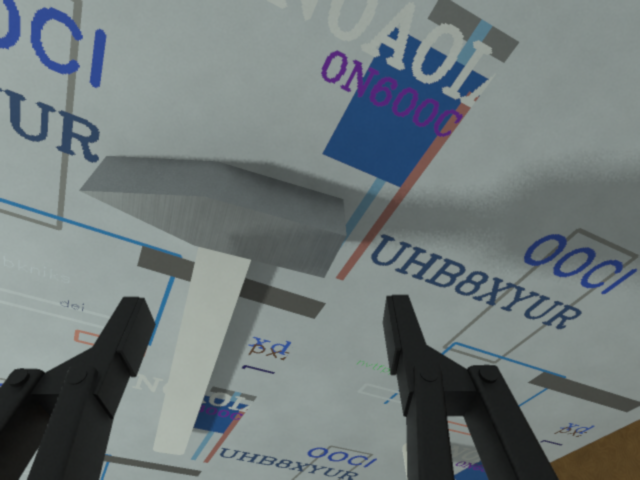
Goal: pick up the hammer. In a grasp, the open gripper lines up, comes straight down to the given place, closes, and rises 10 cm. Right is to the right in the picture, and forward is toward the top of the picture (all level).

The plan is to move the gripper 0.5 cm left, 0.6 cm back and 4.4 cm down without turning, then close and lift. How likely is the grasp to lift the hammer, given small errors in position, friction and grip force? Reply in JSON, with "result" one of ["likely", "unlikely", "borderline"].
{"result": "likely"}

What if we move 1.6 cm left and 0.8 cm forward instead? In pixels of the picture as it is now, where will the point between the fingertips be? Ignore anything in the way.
(213, 292)

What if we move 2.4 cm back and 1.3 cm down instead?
(275, 325)
